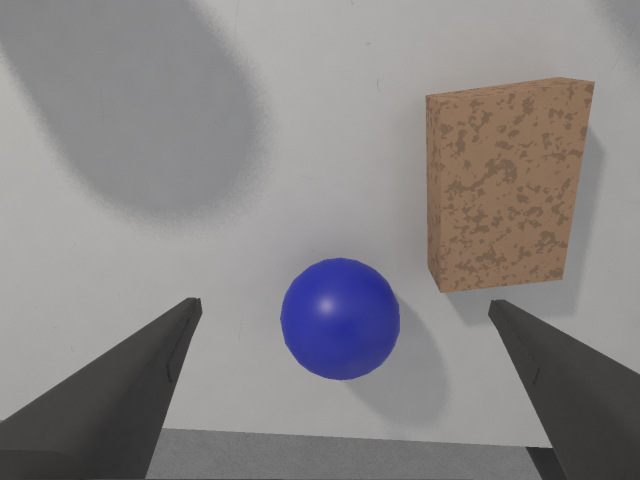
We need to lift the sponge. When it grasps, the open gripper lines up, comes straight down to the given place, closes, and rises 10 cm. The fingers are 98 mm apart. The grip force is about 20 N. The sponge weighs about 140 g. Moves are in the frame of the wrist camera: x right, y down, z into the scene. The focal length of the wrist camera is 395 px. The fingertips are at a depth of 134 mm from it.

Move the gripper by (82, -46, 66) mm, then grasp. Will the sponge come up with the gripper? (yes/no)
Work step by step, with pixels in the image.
Open fingertips: (402, 193) and (594, 195)
Their height above the table: 18 mm
Way in: clear.
The fingers overlap it by 9 mm from their tips.
Width at the pads: 65 mm
Once gripped, the pads press on it about 10° from head-on.
Weight: about 140 g
Center of mass: (496, 191), 0 mm horizontally from the middle of where it's gripped
The pads can hold that.
Answer: yes

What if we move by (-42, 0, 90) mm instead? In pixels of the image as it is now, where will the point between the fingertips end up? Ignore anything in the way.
(260, 279)

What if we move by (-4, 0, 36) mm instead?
(332, 292)
